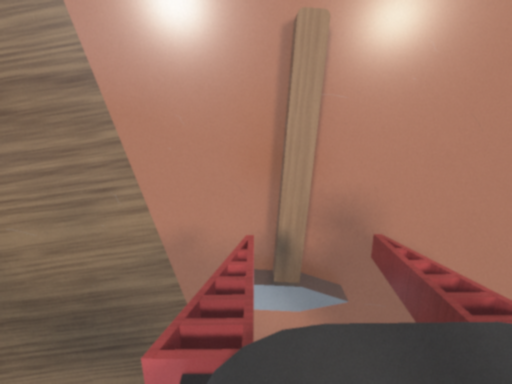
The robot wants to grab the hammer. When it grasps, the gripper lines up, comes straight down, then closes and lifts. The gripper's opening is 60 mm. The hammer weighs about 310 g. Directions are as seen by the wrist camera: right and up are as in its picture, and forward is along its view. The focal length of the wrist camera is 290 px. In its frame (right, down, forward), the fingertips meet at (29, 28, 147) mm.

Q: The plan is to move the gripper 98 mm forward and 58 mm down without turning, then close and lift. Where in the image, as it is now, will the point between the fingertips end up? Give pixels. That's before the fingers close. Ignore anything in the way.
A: (289, 293)

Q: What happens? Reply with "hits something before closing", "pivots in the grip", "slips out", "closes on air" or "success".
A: hits something before closing

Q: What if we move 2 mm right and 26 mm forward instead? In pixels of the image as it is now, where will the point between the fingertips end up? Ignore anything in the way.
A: (308, 237)

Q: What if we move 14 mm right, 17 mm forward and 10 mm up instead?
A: (332, 223)

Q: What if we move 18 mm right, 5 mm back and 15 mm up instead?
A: (352, 217)

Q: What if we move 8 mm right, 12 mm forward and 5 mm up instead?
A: (323, 233)
